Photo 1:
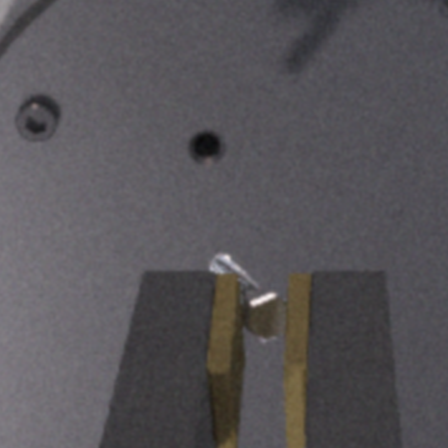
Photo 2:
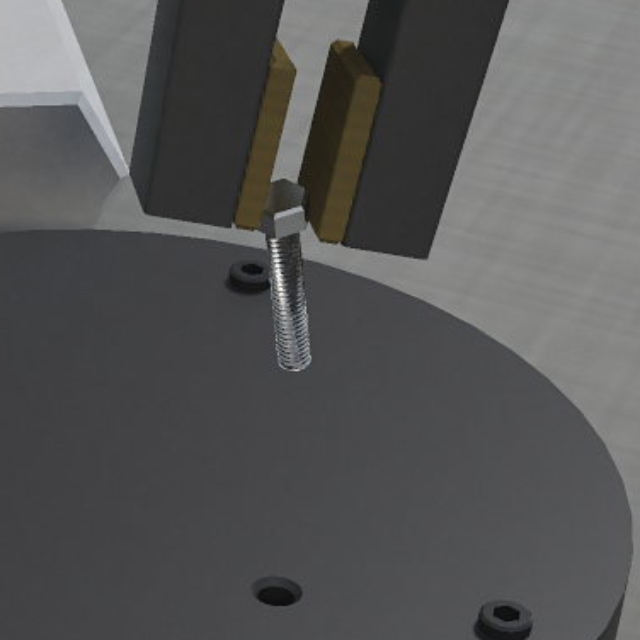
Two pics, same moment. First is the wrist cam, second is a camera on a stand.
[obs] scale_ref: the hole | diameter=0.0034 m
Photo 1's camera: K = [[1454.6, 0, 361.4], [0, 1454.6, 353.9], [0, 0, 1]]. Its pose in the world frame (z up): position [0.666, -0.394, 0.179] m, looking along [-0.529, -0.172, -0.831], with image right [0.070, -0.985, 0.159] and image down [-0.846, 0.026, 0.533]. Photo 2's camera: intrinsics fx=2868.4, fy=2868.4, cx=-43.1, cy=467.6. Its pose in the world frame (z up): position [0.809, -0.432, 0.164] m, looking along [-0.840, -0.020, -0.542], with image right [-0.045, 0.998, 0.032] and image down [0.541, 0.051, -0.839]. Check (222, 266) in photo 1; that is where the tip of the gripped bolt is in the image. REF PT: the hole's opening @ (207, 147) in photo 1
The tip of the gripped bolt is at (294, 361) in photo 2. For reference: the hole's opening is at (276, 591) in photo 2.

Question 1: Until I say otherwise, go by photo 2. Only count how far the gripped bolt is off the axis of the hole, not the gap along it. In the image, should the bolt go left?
No
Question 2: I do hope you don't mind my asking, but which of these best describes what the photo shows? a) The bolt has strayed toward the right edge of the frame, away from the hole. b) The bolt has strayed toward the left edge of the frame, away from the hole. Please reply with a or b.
b
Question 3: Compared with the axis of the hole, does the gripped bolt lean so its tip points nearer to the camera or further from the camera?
further
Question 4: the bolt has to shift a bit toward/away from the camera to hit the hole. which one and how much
toward, 4.7 mm
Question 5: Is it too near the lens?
No
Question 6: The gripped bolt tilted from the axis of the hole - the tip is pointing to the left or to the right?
right
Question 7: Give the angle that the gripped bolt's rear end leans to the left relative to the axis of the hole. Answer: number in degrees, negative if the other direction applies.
8.5
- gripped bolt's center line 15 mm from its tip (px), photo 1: (258, 306)
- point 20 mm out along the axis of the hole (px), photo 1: (219, 221)
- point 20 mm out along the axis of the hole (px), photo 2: (297, 406)
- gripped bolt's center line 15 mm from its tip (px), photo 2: (282, 234)
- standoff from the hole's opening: 21.9 mm
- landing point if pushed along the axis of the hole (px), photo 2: (272, 562)
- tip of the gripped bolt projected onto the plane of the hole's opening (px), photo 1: (208, 182)
